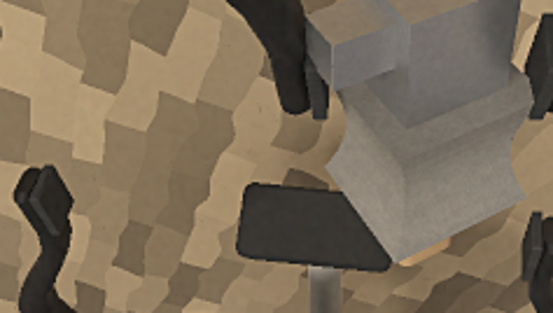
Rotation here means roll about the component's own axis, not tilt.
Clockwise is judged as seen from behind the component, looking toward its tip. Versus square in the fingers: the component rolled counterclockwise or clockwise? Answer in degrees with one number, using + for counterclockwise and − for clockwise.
+31

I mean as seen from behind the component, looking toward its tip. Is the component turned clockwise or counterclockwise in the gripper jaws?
Counterclockwise

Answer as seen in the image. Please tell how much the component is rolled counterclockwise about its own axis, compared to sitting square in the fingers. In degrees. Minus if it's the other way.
+31

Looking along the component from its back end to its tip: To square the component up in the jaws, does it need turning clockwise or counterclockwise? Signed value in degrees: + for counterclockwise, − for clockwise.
-31
